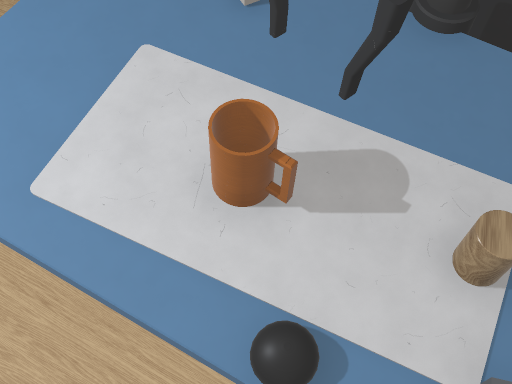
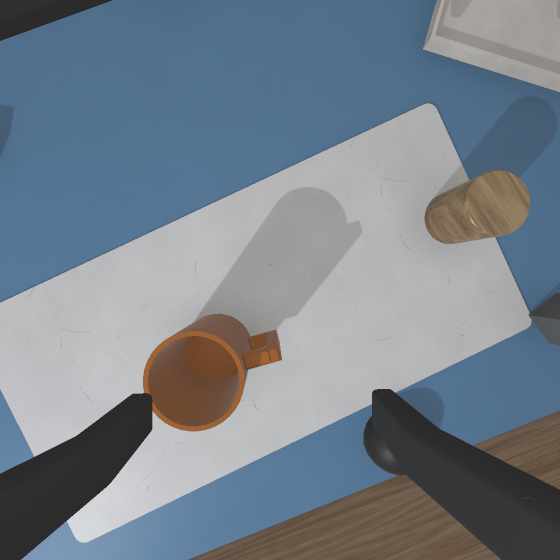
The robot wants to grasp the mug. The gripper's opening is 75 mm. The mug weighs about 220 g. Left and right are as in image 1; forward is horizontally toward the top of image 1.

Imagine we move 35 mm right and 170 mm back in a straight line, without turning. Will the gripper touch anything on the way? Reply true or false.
false
